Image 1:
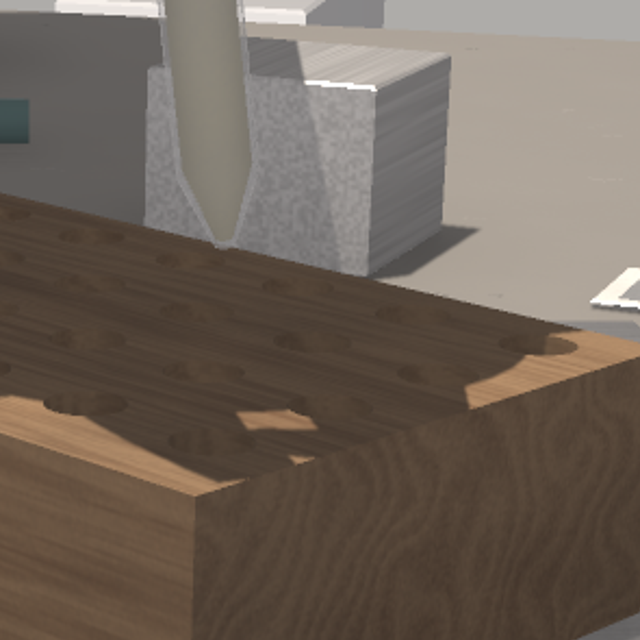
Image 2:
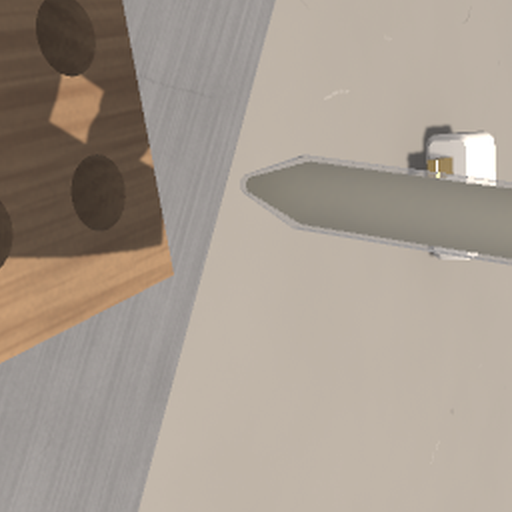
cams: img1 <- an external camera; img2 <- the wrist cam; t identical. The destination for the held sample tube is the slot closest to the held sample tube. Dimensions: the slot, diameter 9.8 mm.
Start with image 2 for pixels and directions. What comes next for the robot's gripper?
Tilt the held sample tube's tail end 8.2 degrees toward the top of the picture, pivoting on its tip. Move the held sample tube 0.08 cm toward the bottom of the picture. Then guide it straight in.
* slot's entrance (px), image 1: [212, 442]
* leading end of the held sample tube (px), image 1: [225, 245]
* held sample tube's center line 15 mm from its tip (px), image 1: [211, 108]
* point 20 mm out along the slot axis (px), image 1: [217, 262]
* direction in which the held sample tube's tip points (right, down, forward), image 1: [0.12, 0.92, 0.38]
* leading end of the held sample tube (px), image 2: [244, 183]
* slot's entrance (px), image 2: [99, 192]
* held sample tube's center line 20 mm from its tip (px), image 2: [395, 206]
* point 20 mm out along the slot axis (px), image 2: [231, 190]
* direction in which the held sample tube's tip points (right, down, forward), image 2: [-0.92, -0.16, 0.36]
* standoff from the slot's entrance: 2.18 cm
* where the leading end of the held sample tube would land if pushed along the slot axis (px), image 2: [100, 186]
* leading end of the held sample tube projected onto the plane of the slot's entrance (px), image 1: [219, 441]

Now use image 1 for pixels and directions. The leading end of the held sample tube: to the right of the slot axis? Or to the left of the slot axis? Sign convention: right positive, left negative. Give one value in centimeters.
+0.08
